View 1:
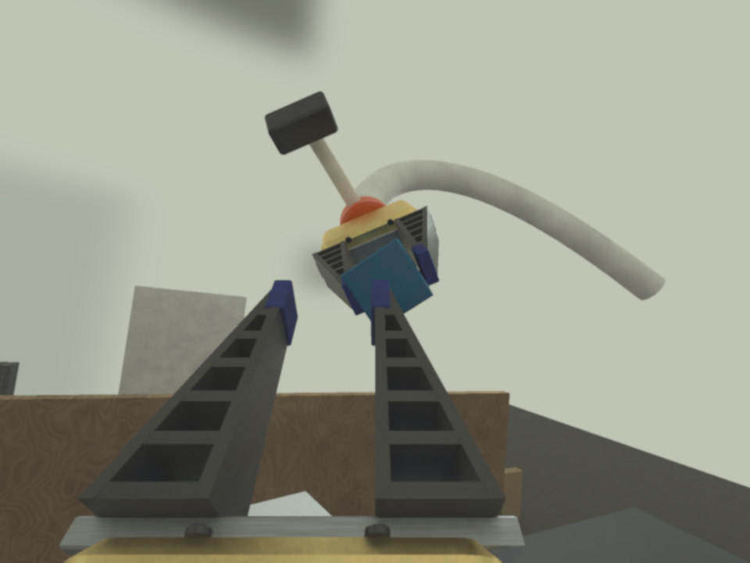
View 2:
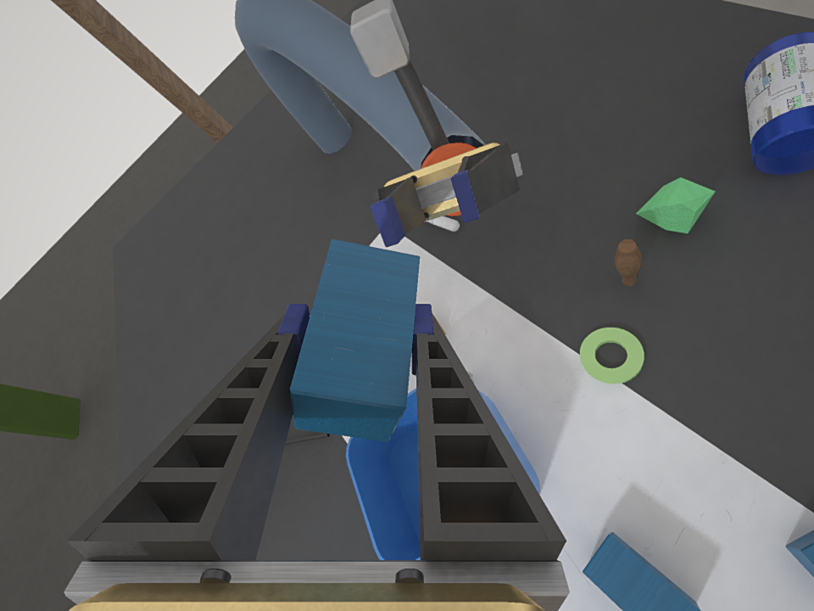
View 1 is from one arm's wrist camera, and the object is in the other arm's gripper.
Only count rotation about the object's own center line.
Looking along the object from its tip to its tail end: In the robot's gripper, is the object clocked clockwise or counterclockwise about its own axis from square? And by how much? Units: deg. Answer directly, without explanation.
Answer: Counterclockwise, 10.8 degrees
